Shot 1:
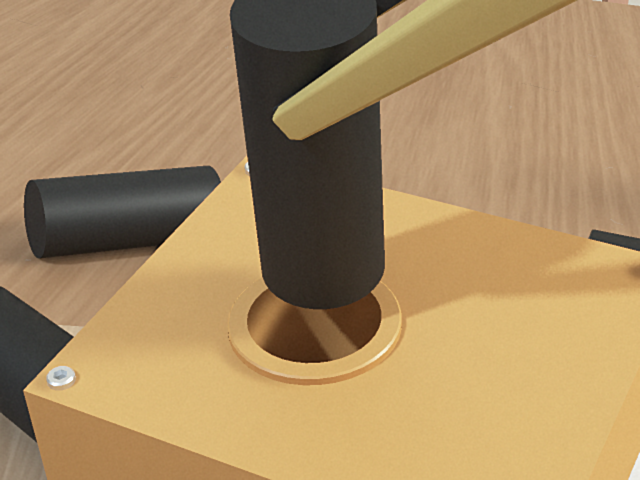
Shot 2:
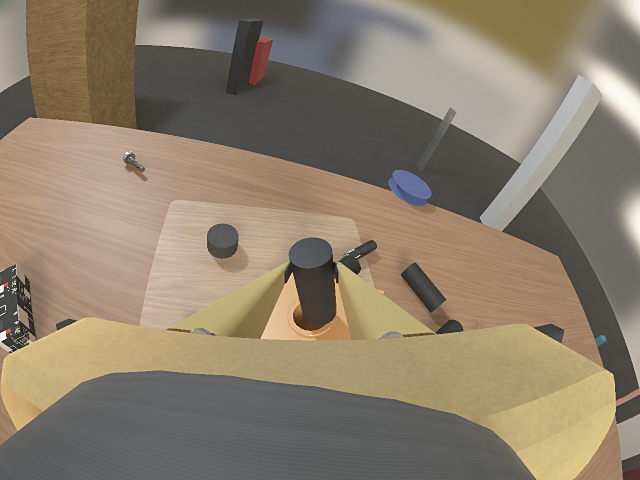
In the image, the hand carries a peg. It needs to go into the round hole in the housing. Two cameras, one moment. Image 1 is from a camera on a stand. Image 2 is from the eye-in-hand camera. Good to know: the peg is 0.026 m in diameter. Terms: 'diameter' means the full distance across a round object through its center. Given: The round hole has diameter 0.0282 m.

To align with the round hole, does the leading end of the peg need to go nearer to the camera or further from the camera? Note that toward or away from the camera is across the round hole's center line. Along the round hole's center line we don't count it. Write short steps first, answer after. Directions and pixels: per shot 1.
Shot 1: tip at [323, 264], round hole at [314, 316]
Shot 2: tip at [319, 310], round hole at [310, 315]
Let g be the gap along the axis, d the offset away from shot 1's camera, and s the offset to the right in shot 1
s ≈ 2.6 mm
In shot 1 it looks 10.7 mm out along the axis: 0.75 g + 0.66 d = 10.7
In shot 2 it looks 6.7 mm across the axis (right is positive): 0.99 d + 0.12 s = 6.7
Solving: g = 8.6 mm, d = 6.5 mm
So: Nearer
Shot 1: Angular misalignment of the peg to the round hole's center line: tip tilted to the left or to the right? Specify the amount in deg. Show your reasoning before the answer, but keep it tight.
Tip at [323, 264]
50 mm back along its center line: [307, 67]
If it were straight, that would be at [309, 54]
The difference has a component of 2.6 px to the left
At about 5.44 px/mm, that's 2.6 / 5.44 = 0.5 mm
Its rear end leans asin(0.5 / 50) = 1° that way, so its tip points to the right
So: 1° right
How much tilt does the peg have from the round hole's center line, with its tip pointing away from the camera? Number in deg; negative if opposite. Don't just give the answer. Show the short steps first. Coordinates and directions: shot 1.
If it were straight, the peg would be seen about 51° from end-on
It's seen about 46° from end-on
Its rear end leans 51 - 46 = 5° nearer to the camera, so its tip points further from the camera
So: 5
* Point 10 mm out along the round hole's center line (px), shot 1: [311, 279]
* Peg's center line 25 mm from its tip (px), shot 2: [316, 290]
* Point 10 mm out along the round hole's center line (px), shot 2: [310, 308]
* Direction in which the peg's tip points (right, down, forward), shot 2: [0.08, 0.74, 0.66]
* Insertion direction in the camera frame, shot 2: [0.00, 0.75, 0.66]
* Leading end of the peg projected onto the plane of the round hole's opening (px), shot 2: [319, 316]
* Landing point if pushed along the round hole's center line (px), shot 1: [325, 295]
